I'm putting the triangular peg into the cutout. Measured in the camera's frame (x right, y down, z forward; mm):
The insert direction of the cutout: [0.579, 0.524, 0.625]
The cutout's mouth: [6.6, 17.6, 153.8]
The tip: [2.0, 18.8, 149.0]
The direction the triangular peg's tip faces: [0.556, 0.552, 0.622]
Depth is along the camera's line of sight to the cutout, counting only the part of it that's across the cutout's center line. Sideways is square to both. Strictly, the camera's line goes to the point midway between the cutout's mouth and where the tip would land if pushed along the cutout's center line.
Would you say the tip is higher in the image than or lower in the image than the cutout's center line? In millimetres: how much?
Lower, 4 mm
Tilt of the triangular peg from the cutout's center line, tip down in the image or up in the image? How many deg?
Down, 2.1 deg
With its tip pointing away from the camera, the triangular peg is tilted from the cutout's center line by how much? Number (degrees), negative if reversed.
0.0
